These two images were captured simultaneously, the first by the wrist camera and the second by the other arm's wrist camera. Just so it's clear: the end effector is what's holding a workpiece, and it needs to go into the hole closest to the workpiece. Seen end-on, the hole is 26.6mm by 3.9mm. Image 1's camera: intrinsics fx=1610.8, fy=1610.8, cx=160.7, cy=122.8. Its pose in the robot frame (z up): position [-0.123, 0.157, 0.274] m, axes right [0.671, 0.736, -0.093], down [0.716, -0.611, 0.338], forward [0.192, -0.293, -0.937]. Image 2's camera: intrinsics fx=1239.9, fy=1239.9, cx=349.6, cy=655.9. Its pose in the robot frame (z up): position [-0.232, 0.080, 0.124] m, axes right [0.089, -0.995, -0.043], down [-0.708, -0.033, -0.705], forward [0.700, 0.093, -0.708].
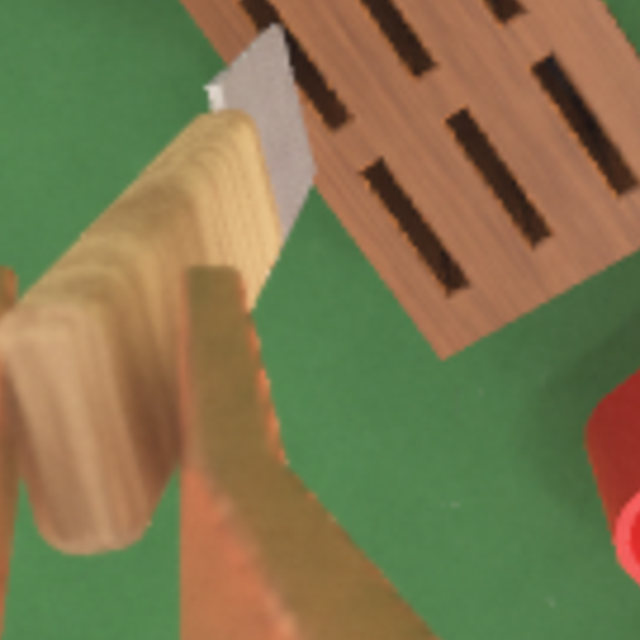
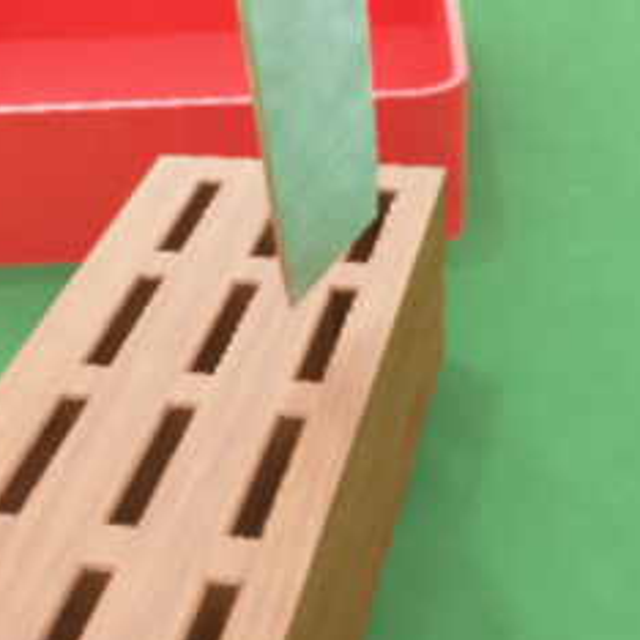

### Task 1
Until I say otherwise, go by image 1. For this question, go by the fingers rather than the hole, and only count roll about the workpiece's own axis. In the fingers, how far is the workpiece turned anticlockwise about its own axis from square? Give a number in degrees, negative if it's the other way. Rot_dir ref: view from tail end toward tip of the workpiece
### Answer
14
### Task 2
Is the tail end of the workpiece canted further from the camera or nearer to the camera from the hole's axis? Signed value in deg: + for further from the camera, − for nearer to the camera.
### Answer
-9
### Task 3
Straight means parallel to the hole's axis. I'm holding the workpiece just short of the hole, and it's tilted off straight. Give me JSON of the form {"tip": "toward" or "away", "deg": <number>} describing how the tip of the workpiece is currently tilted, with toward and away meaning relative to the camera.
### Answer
{"tip": "away", "deg": 9}
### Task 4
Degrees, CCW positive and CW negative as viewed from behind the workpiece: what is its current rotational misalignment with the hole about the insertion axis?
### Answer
-20°
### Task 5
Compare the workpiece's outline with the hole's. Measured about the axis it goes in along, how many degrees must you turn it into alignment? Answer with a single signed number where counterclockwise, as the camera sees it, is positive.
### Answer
+20 degrees
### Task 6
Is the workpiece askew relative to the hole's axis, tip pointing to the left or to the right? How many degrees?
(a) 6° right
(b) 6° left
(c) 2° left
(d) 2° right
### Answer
a
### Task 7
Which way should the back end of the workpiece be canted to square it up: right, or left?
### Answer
It should be canted right.
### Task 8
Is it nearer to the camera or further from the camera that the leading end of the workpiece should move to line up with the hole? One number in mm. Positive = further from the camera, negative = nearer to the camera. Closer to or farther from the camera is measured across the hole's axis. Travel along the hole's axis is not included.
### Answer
-2.6
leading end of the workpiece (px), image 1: (295, 97)
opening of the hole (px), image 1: (295, 61)
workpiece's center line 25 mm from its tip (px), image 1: (274, 128)
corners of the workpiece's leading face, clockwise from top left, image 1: (275, 25), (280, 23), (315, 169), (310, 170)
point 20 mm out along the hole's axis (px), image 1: (293, 101)
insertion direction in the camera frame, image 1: [0.09, -0.34, 0.94]
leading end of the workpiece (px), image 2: (334, 259)
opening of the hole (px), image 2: (326, 331)
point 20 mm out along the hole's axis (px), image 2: (318, 203)
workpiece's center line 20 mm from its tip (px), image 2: (320, 135)
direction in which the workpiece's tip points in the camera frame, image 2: [0.08, 0.56, 0.82]
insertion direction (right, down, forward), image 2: [0.04, 0.71, 0.71]
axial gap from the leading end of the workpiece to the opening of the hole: 10.5 mm
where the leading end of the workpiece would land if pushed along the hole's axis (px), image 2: (338, 324)
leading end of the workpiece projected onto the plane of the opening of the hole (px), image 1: (296, 76)
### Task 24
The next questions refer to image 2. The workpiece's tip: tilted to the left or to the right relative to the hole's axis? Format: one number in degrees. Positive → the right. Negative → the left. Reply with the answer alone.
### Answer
3
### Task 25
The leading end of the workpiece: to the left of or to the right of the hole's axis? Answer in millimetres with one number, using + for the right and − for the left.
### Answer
1.8
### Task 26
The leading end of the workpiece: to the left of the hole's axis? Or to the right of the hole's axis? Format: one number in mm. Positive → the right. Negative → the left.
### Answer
1.8
